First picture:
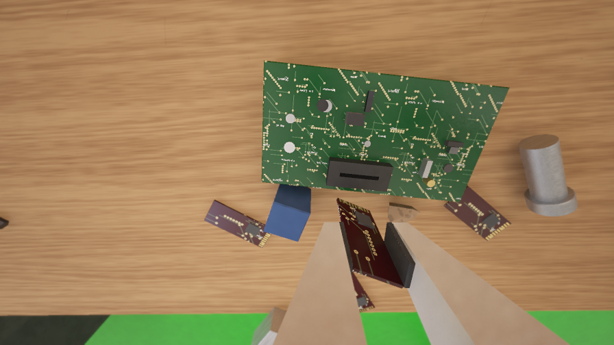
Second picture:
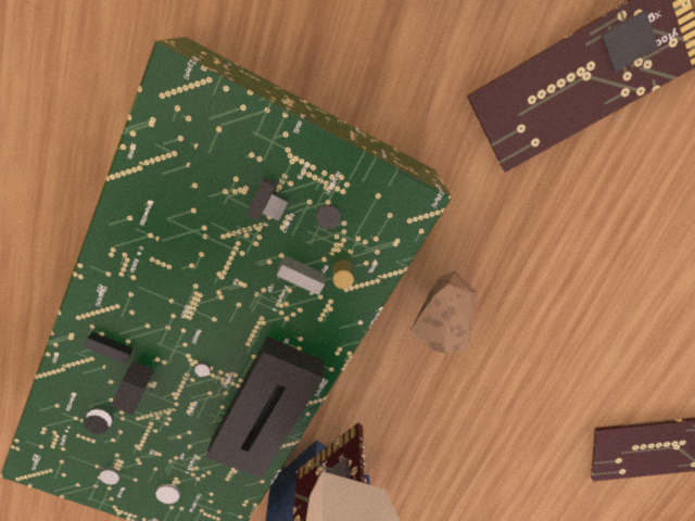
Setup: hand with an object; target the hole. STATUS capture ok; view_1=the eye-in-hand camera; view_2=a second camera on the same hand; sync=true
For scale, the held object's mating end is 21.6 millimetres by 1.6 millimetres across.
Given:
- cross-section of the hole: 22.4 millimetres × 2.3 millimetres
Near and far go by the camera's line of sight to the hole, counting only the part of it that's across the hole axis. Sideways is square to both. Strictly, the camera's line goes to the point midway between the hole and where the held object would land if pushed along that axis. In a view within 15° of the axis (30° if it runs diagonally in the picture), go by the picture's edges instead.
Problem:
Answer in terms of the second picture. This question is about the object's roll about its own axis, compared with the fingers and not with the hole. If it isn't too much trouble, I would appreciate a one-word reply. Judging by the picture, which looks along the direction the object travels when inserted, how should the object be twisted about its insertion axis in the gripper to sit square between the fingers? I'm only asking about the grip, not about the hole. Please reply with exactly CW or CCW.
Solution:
CCW

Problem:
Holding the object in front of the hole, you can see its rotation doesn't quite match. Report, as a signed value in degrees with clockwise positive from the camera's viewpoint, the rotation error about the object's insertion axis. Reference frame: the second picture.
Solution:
+18 degrees

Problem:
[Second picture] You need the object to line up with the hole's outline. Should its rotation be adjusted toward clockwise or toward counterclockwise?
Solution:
It should be adjusted toward counterclockwise.

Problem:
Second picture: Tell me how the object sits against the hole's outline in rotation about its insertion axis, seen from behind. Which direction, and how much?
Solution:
Clockwise, 18 degrees

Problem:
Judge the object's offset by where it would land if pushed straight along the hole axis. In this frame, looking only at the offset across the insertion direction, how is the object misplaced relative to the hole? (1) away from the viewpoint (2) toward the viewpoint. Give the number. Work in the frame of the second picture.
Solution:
1

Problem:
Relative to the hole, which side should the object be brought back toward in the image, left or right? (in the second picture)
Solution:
Left

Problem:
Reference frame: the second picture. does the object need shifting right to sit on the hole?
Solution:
no

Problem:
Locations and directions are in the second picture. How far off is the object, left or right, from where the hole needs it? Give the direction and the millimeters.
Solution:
17.1 mm right
